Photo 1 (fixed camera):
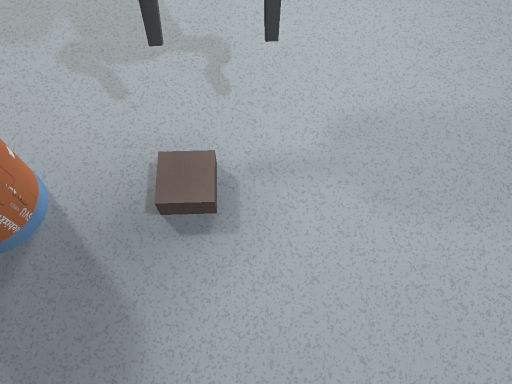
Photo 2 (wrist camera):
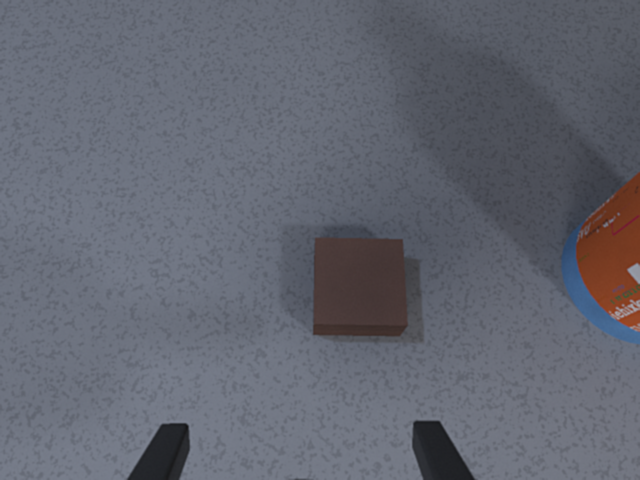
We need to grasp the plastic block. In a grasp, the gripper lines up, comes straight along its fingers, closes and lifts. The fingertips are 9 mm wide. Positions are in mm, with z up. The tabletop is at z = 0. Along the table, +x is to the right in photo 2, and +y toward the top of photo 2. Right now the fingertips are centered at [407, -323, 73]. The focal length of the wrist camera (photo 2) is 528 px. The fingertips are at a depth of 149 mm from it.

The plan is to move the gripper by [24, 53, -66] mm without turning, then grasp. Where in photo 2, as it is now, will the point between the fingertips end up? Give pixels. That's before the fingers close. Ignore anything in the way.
[358, 314]

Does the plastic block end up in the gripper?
Yes

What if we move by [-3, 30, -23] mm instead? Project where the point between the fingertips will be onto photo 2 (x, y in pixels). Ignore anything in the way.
[294, 346]

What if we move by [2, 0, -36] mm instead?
[308, 442]

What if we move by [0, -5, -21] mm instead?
[301, 458]
